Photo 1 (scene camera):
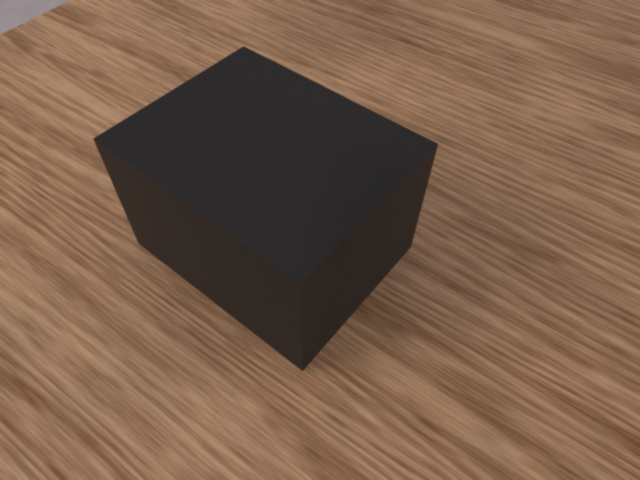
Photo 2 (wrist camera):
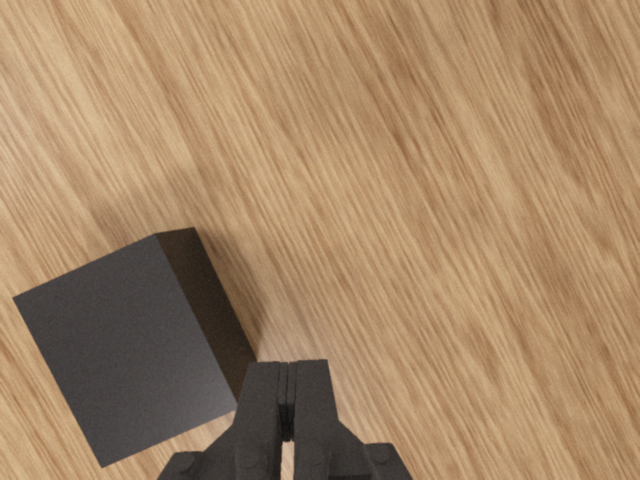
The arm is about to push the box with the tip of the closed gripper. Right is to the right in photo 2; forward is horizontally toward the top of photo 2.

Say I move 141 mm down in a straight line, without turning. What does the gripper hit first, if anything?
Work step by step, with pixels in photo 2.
Path of the gripper's tip: (290, 381) to (304, 288)
Height above the table: 170 mm to 29 mm
Nothing is in the way.
Answer: Nothing
